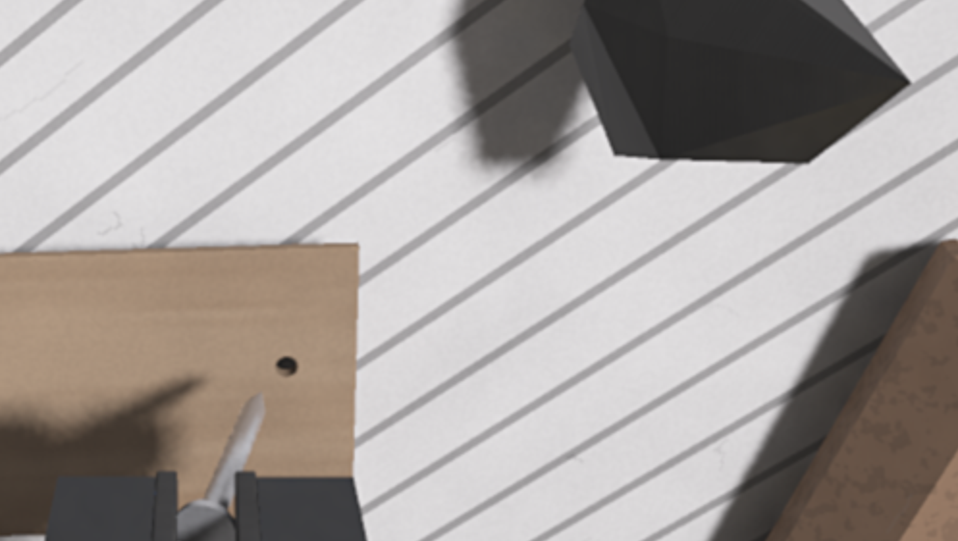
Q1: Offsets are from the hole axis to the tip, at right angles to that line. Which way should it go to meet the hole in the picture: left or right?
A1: Right

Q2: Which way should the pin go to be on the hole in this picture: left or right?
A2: right

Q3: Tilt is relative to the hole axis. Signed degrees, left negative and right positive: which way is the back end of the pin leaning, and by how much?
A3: -14°

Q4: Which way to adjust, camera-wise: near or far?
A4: Far.
